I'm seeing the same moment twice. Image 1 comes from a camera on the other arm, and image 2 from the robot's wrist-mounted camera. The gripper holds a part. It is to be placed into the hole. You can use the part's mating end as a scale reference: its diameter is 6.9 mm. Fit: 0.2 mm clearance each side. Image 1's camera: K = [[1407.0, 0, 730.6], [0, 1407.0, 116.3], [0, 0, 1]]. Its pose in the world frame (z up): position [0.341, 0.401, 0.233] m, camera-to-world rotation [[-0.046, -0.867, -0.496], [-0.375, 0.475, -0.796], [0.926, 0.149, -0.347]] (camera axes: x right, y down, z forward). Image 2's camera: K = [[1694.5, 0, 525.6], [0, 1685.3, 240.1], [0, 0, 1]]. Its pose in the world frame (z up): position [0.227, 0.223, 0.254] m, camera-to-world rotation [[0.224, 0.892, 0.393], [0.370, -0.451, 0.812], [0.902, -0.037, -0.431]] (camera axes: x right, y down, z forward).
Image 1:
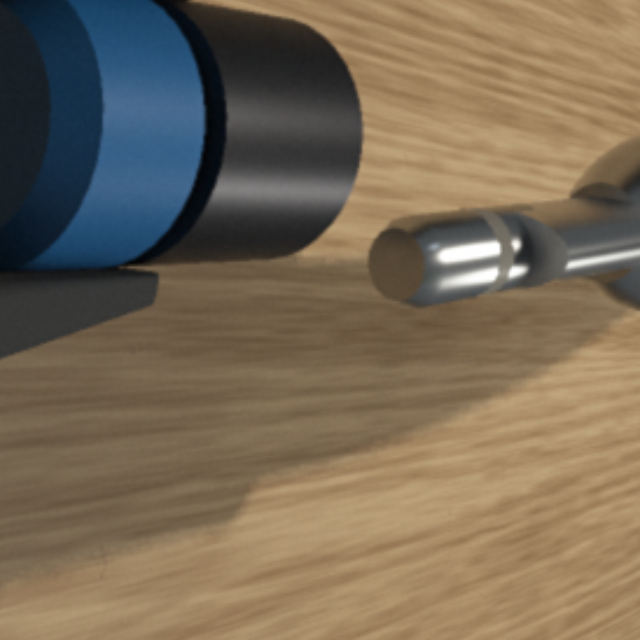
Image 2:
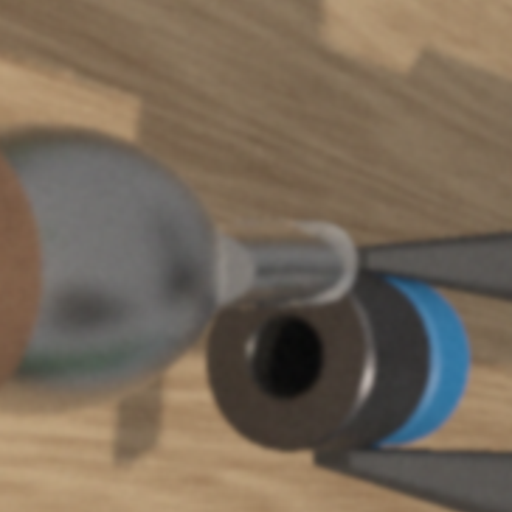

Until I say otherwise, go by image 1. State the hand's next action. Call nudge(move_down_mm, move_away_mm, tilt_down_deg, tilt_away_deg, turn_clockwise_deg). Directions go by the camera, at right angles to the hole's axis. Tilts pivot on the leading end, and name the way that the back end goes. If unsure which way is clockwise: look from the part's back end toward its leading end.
nudge(-9.1, 6.2, 4, 4, 0)
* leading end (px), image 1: [395, 264]
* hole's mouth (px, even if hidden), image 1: [269, 137]
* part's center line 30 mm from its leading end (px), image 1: [618, 229]
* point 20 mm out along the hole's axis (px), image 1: [437, 148]
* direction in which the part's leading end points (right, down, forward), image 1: [-0.48, 0.01, -0.88]
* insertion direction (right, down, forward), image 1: [-0.41, -0.06, -0.91]
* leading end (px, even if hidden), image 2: [326, 262]
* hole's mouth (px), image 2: [285, 356]
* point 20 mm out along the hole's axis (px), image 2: [161, 351]
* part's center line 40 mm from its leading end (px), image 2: [60, 267]
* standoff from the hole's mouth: 6.7 mm
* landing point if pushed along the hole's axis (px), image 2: [361, 267]
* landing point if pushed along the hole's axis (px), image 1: [334, 268]

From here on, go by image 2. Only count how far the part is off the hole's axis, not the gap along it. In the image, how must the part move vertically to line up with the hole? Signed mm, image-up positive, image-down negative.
-8.7 mm
